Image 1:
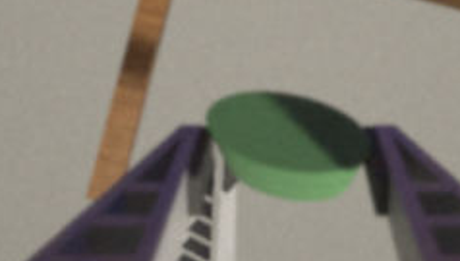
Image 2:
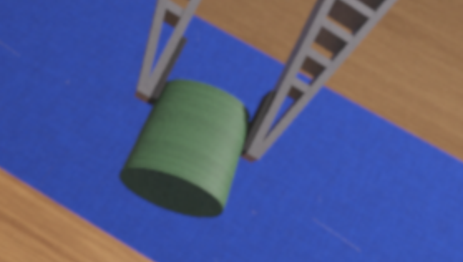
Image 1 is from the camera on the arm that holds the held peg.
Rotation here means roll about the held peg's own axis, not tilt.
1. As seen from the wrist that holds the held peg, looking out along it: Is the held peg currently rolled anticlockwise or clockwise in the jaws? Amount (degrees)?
Clockwise, 11.6°
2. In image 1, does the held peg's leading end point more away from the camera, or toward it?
Away
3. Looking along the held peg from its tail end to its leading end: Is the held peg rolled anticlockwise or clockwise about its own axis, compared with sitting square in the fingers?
Clockwise
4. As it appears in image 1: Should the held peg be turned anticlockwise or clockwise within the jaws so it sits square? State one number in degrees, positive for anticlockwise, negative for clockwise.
11.6
